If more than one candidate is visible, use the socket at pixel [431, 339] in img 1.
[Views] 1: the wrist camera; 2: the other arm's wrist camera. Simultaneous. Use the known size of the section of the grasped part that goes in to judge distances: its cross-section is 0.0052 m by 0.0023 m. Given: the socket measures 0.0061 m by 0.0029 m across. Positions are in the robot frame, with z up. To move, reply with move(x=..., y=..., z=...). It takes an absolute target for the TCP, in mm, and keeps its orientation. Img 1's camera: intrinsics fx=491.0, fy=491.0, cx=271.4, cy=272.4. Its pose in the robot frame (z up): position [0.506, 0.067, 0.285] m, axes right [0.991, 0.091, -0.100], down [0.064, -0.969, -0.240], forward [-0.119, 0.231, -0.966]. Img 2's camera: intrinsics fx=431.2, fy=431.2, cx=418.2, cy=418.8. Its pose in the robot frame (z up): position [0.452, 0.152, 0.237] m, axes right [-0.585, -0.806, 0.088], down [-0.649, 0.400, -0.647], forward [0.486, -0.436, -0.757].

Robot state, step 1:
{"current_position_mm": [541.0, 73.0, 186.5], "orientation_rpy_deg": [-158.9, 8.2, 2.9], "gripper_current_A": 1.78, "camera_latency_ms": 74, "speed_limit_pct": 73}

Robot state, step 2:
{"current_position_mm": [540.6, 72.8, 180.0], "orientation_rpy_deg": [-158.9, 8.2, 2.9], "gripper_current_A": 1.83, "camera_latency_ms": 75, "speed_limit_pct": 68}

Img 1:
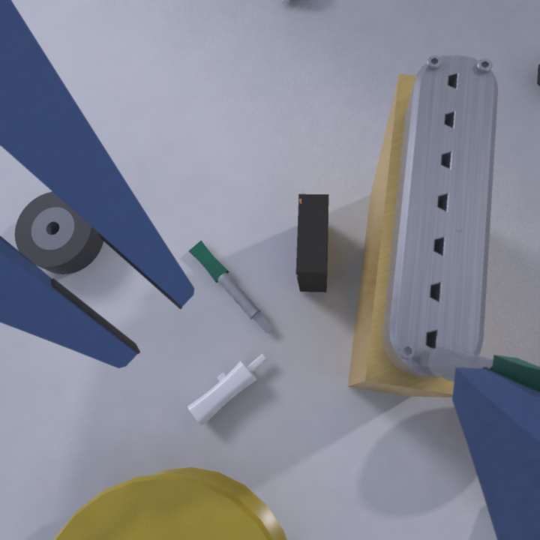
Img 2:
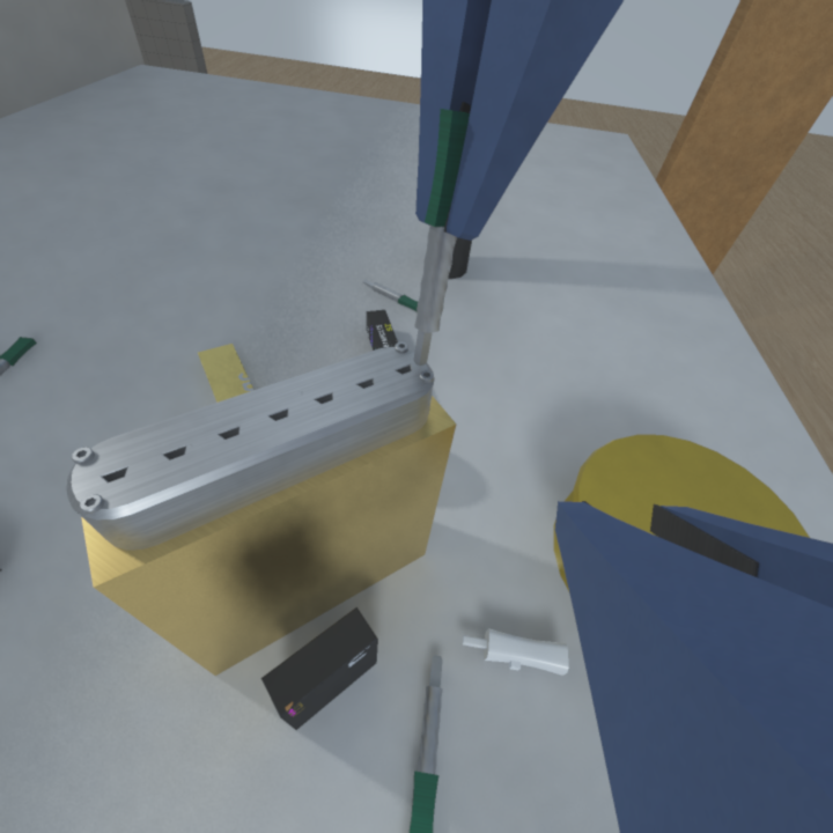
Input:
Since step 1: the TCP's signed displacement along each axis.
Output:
[-0.4, -0.2, -6.5]
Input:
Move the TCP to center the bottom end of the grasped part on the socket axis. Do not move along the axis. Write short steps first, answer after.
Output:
Now at [540.6, 72.8, 180.0]
Move by [2.1, 5.1, 0.0]
x: 540.6 + 2.1 = 542.7
y: 72.8 + 5.1 = 77.9
z: 180.0 + 0.0 = 180.0
So: move(x=542.7, y=77.9, z=180.0)
